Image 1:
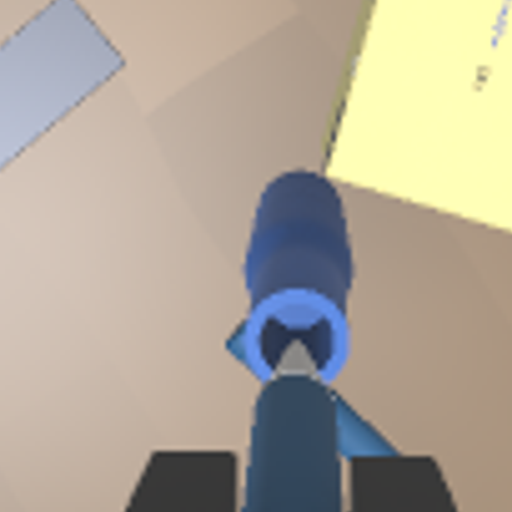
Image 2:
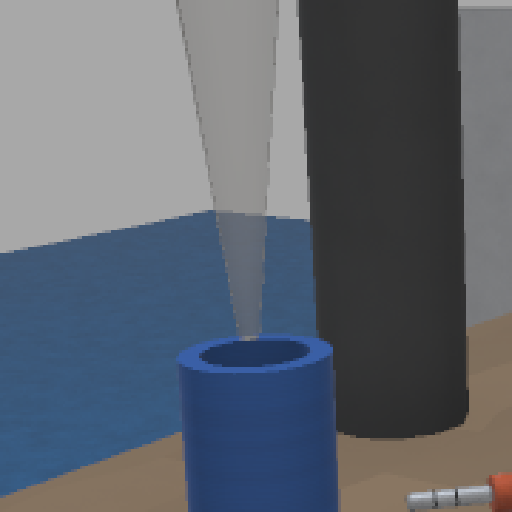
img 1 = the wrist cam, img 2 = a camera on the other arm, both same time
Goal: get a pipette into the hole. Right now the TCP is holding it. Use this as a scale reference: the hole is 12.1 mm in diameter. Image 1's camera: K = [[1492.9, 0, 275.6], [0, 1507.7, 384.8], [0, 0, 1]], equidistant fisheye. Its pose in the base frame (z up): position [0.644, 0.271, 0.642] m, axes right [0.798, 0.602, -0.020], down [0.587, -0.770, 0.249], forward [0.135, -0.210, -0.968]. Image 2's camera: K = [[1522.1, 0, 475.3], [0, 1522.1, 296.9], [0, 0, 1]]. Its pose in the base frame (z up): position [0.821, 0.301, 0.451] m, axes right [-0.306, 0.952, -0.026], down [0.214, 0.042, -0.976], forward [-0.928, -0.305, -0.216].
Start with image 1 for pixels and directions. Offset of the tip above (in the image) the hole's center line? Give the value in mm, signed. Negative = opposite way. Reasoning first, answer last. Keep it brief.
Tip at (296, 347), hole at (297, 341)
Gap along the axis ≈ 1.7 mm
Pushed straight in, it lands at (296, 345)
Its miss has a component of 3.5 px down in the image
Scale that way ≈ 6.16 px/mm
Offset = 3.5 / 6.16 = 0.6 mm
Final answer: -0.6
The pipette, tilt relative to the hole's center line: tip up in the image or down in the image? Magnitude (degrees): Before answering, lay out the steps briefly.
Tip at (296, 347)
50 mm back along its center line: (294, 438)
If it were straight, that would be at (294, 437)
The difference has a component of 1.1 px down in the image
At about 7.67 px/mm, that's 1.1 / 7.67 = 0.1 mm
Its back end leans asin(0.1 / 50) = 0° that way
Final answer: 0 deg
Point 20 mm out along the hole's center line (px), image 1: (296, 371)
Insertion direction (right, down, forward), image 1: [0.02, -0.25, 0.97]
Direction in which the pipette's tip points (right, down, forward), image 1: [0.02, -0.25, 0.97]
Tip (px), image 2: (249, 338)
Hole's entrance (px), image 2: (255, 352)
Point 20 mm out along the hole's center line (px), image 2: (244, 171)
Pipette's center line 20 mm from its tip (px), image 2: (237, 156)
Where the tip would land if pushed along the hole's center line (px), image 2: (250, 353)
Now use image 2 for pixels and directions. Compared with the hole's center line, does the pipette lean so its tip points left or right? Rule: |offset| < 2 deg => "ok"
ok
